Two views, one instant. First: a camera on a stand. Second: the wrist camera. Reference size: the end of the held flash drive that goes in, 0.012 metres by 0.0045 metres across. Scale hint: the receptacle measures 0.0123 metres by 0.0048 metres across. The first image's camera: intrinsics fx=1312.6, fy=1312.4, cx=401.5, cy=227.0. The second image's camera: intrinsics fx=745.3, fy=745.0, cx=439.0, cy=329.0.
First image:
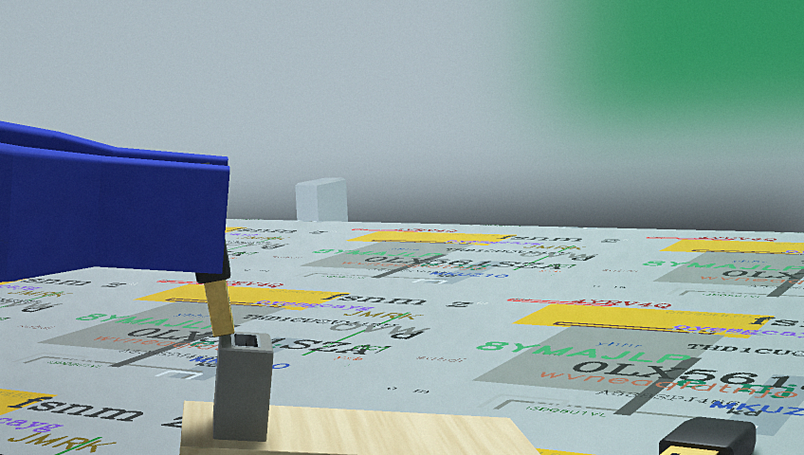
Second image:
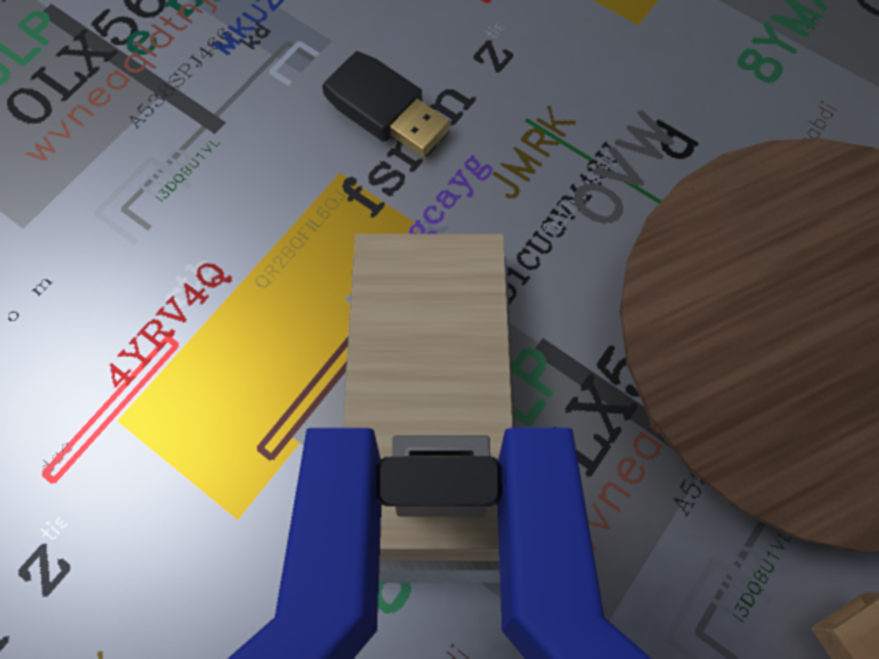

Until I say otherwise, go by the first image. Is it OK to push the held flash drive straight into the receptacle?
No. Tilt the held flash drive's tail end 14° right, pivoting on its tip. Move the held flash drive 5 mm right. Then slide it straight in.

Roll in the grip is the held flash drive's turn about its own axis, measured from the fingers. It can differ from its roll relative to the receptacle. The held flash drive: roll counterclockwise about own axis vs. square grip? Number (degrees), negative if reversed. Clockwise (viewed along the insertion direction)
0
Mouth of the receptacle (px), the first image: (245, 340)
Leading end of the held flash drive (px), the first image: (223, 330)
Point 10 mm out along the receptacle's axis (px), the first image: (249, 294)
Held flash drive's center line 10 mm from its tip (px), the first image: (215, 284)
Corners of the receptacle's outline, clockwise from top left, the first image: (234, 333), (256, 335), (258, 347), (235, 345)
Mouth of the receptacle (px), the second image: (441, 462)
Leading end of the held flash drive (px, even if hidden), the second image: (440, 485)
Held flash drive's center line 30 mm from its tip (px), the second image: (439, 481)
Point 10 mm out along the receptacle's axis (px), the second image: (441, 445)
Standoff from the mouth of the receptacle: 2 mm
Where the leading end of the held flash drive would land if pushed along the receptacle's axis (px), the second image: (440, 488)
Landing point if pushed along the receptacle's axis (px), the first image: (223, 338)
